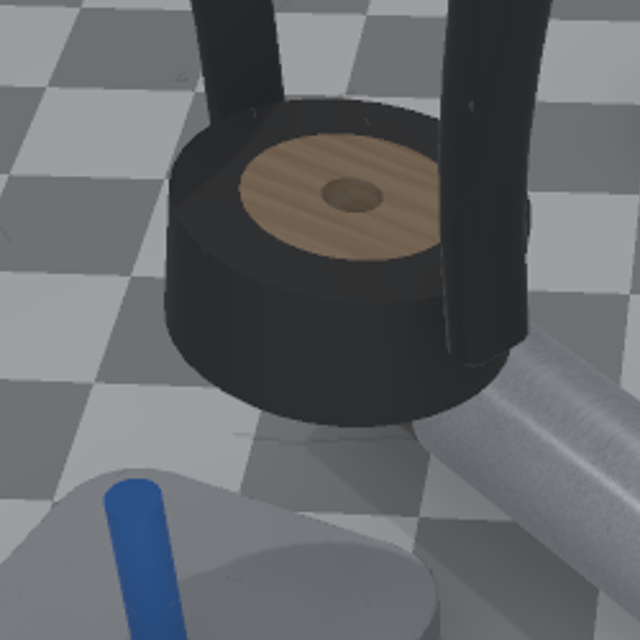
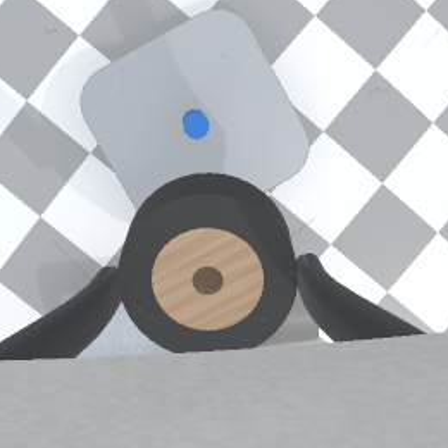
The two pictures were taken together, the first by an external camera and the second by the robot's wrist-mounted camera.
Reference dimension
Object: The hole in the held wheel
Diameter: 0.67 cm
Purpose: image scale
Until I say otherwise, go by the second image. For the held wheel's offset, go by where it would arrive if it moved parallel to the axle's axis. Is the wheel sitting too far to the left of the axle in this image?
No
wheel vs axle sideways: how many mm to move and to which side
2.3 mm, left
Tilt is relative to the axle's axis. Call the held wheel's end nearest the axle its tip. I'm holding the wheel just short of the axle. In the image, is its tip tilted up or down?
Up
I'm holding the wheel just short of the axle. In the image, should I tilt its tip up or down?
Down
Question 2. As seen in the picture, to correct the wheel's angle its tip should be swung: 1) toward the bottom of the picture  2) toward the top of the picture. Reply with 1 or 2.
1
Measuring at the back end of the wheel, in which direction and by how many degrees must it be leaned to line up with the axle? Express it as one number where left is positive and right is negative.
-3°
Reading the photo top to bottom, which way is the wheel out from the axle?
Toward the bottom
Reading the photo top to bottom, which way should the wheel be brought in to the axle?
Toward the top
